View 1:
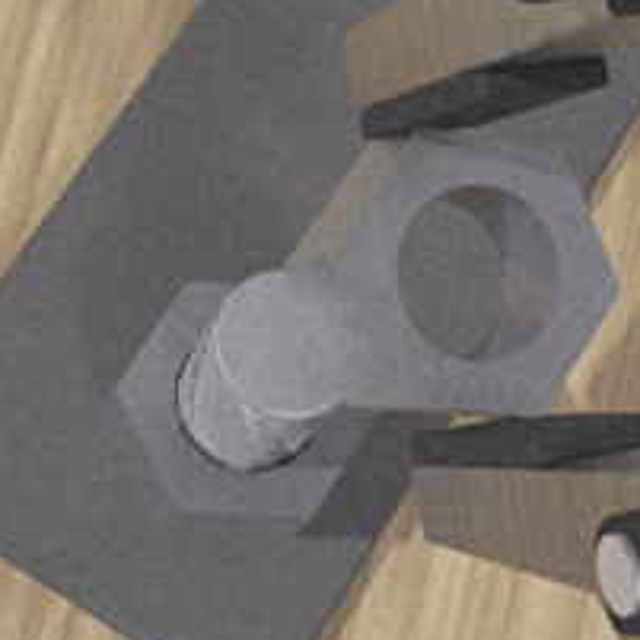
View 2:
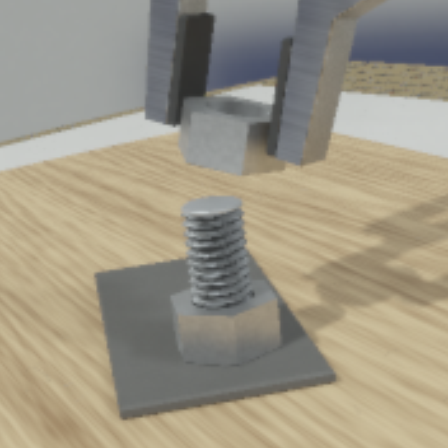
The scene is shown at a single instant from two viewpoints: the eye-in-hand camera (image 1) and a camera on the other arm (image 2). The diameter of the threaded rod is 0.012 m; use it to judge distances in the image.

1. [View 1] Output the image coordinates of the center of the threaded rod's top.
(291, 341)
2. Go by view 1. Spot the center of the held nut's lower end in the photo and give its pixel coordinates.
(426, 281)
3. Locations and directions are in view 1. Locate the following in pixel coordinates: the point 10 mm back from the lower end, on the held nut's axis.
(478, 273)
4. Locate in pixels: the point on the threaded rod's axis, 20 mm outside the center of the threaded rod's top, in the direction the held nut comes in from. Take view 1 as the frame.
(346, 266)
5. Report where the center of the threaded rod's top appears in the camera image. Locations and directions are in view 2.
(211, 203)
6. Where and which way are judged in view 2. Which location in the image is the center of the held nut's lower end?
(230, 159)
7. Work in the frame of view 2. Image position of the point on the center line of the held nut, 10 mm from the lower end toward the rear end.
(237, 109)
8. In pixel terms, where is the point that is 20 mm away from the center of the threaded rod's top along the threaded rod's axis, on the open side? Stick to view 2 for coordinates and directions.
(198, 98)
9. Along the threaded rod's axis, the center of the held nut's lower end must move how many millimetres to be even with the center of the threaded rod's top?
6.2 mm
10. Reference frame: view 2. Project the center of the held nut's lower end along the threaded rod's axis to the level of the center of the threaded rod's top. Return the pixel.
(234, 189)
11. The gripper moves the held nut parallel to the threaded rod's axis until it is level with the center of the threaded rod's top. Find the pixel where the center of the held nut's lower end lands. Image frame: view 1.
(407, 304)
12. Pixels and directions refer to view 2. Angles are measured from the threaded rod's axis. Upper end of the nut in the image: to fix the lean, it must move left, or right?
left
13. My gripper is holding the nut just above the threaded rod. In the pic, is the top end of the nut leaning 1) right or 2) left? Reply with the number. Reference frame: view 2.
1
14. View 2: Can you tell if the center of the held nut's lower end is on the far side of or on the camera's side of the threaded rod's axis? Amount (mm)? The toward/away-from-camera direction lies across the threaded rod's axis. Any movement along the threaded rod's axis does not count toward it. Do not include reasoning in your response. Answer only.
8.3 mm to the far side
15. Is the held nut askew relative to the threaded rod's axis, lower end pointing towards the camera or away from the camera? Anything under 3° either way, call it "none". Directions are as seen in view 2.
away
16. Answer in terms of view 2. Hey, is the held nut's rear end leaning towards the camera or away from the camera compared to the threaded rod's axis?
towards
